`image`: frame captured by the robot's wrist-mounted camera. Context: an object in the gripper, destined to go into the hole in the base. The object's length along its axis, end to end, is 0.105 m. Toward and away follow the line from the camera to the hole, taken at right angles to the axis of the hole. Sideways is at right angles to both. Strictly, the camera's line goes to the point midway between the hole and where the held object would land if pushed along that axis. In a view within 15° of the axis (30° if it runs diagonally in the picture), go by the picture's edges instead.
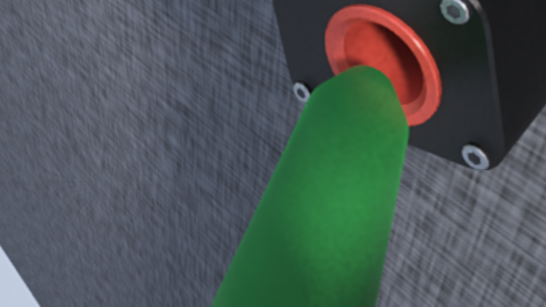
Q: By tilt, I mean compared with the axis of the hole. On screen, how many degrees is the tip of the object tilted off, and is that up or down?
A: 15°, up

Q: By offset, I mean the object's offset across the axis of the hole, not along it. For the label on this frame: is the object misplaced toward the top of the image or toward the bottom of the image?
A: Bottom

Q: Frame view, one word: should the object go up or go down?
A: up

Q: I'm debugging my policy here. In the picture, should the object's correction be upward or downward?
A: Upward

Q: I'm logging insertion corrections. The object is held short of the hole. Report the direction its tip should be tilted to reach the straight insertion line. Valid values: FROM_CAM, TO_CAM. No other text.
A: TO_CAM

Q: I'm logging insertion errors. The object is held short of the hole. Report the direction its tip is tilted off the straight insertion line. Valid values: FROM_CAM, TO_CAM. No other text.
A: FROM_CAM

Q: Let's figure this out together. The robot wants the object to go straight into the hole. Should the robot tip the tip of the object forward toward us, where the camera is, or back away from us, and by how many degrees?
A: Forward toward us, 21 degrees.
